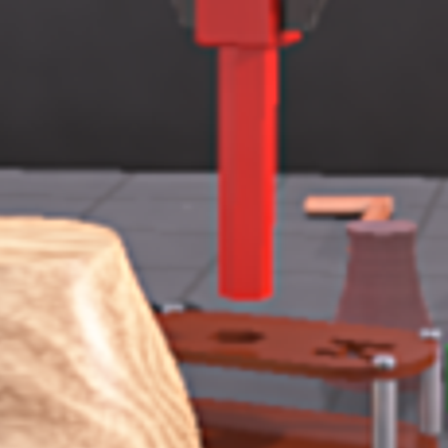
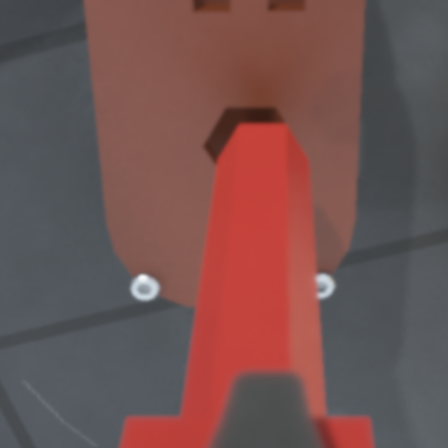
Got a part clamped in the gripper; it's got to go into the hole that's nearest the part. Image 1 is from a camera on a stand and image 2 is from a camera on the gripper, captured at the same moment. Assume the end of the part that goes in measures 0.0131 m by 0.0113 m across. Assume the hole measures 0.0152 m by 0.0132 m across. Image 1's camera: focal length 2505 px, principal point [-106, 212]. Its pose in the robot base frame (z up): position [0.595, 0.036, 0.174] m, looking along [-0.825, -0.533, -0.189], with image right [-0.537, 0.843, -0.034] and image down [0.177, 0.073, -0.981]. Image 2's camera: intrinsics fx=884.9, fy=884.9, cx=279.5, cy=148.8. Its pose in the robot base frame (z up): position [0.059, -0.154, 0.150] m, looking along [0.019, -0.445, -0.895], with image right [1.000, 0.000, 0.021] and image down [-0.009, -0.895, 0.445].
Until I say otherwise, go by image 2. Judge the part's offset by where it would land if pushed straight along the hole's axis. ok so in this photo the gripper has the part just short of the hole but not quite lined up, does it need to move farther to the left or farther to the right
farther to the left
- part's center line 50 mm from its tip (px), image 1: [247, 90]
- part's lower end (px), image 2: [263, 160]
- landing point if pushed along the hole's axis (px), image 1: [245, 339]
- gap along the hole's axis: 11.0 mm
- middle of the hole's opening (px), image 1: [236, 336]

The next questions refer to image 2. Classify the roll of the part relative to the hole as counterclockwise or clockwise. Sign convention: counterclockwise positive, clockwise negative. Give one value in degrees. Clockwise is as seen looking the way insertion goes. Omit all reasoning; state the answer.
0.0

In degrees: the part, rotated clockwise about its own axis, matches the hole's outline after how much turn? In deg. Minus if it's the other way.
0.0
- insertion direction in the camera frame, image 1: [0.03, 0.98, 0.19]

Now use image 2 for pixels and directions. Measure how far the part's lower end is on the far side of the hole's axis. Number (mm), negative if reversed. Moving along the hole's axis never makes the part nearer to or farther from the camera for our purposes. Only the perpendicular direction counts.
-3.2

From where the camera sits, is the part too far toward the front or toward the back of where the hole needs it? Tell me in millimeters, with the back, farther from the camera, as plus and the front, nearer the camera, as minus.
-3.2 mm
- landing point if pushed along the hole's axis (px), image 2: [262, 127]
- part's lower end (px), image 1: [245, 295]
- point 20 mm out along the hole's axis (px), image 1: [235, 256]
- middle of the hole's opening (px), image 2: [251, 146]
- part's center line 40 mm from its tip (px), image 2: [256, 333]
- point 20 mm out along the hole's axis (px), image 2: [250, 211]

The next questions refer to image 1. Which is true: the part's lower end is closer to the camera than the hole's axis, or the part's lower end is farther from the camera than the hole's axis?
closer

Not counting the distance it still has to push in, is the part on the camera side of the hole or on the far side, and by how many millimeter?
On the camera side, 3.0 mm.
